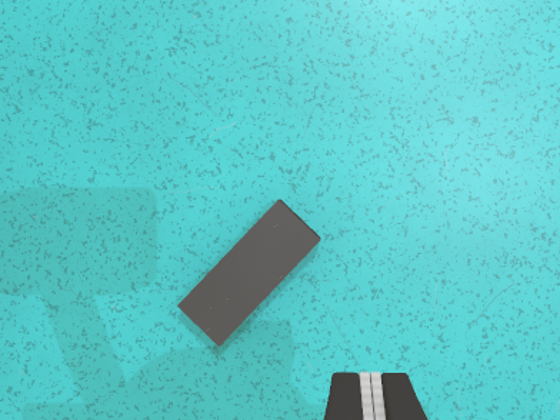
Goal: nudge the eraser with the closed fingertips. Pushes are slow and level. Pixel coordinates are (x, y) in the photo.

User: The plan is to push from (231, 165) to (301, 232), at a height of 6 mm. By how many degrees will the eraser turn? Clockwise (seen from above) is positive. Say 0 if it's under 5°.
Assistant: 44
